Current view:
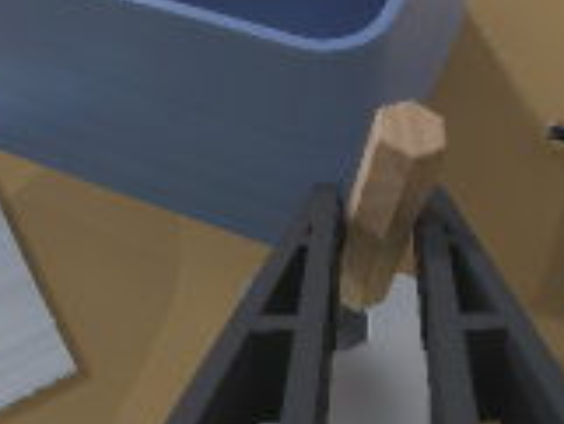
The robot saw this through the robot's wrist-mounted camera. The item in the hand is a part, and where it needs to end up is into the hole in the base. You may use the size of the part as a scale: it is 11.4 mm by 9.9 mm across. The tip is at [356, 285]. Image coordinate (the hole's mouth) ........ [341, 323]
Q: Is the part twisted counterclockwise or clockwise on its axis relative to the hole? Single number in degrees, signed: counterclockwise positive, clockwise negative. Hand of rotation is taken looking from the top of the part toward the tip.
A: 2

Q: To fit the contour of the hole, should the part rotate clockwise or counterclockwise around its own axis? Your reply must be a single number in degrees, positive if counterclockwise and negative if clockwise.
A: -2

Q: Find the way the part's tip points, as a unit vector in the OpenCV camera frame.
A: [-0.18, 0.55, 0.81]

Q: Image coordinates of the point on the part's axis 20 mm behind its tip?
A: [379, 221]

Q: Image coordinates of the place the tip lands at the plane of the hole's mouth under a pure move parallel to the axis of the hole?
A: [352, 331]

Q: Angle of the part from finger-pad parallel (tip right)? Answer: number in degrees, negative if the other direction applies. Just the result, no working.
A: -12

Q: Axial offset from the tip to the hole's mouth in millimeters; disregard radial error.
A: 18.2 mm

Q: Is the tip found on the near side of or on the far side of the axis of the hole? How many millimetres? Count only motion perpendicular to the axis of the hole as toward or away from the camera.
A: 1.4 mm to the near side

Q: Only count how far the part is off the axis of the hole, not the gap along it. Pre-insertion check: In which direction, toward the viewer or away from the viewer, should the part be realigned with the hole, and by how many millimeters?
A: Away from the viewer, 1.4 mm

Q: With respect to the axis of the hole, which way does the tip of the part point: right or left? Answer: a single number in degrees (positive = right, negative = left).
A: -8

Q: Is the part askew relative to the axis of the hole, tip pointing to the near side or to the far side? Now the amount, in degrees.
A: 3 degrees to the near side

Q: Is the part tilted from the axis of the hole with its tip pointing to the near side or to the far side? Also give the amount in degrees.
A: 3 degrees to the near side

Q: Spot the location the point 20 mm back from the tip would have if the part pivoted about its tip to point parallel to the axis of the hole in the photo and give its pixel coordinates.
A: [362, 224]
